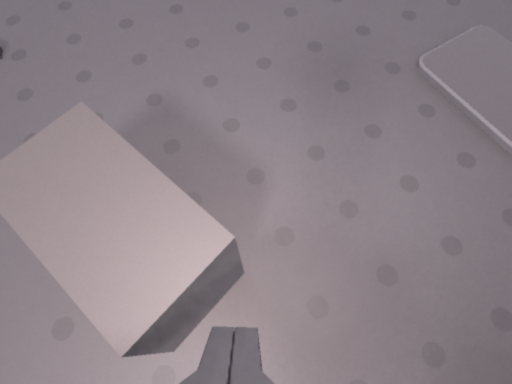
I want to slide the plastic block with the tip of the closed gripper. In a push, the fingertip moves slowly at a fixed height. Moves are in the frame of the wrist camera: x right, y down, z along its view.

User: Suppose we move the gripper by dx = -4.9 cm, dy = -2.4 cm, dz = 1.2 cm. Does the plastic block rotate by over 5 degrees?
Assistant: Yes

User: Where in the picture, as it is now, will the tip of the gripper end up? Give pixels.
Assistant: (116, 271)

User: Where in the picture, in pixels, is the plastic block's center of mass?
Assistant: (130, 234)

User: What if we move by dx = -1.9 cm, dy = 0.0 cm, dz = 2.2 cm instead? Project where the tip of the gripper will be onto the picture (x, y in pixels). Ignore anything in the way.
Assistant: (195, 322)

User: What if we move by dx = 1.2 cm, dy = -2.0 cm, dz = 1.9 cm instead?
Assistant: (267, 278)

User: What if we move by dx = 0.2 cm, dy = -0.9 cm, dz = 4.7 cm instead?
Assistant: (245, 286)

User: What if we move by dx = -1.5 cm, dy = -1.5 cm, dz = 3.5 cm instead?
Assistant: (209, 280)

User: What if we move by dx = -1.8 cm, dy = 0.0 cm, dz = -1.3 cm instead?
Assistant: (179, 364)

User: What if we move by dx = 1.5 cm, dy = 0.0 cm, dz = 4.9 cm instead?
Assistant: (270, 301)

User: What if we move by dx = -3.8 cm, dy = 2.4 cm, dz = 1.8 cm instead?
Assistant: (148, 383)

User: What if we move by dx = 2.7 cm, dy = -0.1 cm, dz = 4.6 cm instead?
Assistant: (295, 302)
